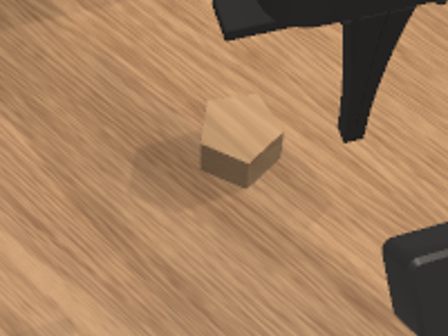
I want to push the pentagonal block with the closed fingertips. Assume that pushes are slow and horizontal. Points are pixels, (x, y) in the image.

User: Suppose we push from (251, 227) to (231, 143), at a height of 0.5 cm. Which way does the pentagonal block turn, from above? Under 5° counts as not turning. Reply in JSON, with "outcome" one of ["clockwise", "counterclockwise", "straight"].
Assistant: {"outcome": "straight"}
